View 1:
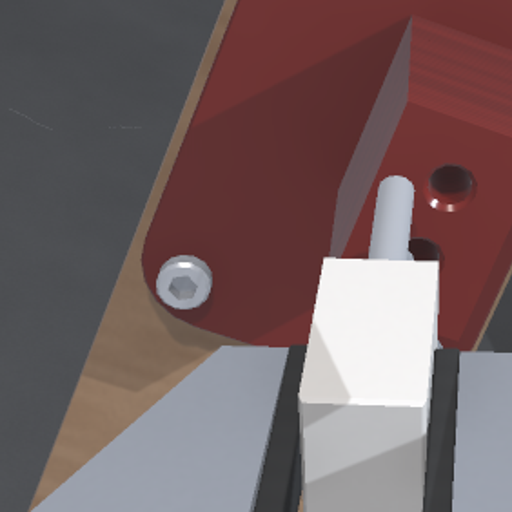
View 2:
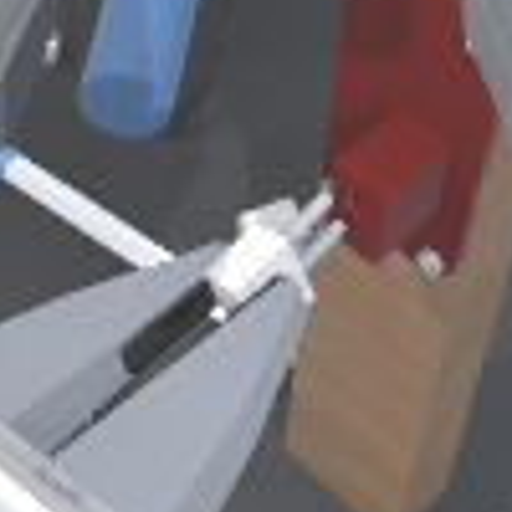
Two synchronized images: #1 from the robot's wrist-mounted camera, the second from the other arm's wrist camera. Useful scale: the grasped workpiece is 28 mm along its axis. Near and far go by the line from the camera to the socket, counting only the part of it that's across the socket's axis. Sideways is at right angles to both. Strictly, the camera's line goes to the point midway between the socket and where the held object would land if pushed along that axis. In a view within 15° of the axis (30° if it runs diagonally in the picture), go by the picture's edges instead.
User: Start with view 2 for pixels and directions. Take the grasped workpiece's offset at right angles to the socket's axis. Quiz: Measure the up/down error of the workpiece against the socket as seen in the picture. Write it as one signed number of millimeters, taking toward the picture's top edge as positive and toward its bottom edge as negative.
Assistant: +3.2 mm
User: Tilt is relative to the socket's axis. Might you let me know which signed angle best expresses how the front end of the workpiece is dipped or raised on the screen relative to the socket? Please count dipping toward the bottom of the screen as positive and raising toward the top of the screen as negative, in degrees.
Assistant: -4°
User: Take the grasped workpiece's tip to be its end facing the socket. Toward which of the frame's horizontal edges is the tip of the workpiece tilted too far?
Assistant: Toward the top edge
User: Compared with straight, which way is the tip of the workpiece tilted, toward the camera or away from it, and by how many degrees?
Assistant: Toward the camera, 9°
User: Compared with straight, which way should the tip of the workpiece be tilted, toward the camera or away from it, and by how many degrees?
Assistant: Away from the camera, 9°
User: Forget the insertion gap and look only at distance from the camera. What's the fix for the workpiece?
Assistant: Move it toward the camera.
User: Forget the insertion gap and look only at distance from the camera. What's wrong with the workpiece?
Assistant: Too far from the camera.
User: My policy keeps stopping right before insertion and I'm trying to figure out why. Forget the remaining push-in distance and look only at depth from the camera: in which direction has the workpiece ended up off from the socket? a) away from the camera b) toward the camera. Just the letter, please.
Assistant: a
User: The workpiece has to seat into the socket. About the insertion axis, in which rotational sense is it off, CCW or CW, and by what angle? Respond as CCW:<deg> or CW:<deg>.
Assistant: CCW:21
